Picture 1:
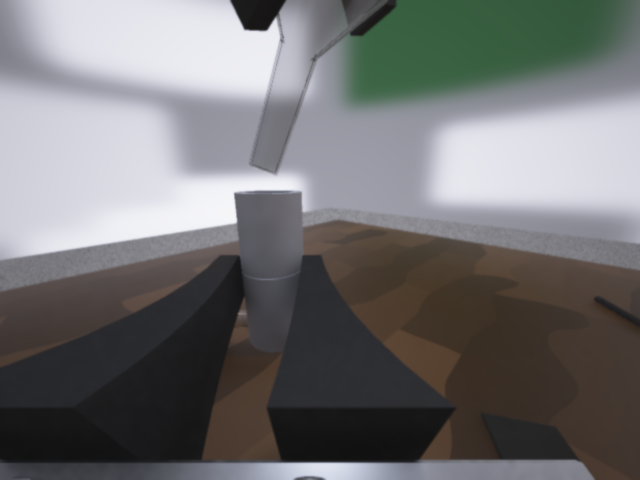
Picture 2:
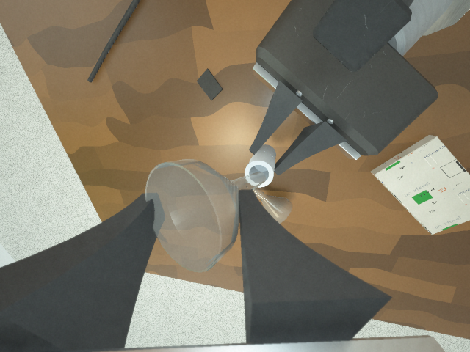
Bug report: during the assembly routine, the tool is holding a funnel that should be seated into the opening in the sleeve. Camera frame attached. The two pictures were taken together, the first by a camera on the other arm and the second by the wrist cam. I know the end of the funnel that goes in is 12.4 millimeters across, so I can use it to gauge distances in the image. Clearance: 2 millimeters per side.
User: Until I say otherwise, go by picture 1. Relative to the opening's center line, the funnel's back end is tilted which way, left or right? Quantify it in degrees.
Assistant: 20 degrees right
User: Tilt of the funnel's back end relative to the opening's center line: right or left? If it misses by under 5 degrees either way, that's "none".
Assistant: Right
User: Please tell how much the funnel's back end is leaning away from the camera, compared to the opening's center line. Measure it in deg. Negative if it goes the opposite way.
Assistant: 0
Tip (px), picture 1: [262, 171]
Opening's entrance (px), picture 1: [268, 191]
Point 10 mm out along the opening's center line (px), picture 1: [266, 162]
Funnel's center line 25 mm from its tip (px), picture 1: [285, 95]
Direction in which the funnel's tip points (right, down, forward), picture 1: [-0.34, 0.92, 0.18]
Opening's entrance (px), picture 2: [258, 174]
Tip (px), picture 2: [259, 177]
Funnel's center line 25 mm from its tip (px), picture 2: [243, 185]
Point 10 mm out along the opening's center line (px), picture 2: [257, 179]
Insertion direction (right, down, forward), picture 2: [0.26, -0.39, 0.89]
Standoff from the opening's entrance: 7.0 mm
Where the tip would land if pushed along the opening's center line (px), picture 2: [260, 174]
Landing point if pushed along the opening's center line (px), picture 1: [264, 191]
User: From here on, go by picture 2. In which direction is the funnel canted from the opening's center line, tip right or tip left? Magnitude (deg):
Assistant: 20 degrees right
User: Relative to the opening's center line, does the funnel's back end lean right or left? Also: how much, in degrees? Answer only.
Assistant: 20 degrees left
